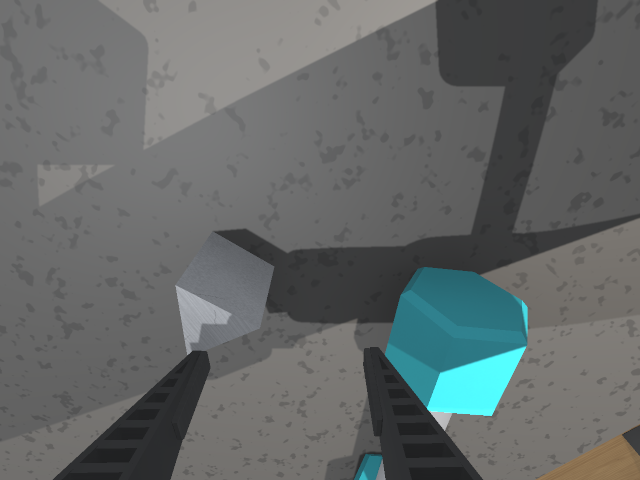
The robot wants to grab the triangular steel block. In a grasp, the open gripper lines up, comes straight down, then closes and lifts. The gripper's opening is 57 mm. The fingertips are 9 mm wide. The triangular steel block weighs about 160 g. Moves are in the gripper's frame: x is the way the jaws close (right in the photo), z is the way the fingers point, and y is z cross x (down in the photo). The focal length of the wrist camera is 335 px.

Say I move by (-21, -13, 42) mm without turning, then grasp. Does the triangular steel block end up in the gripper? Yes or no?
Yes
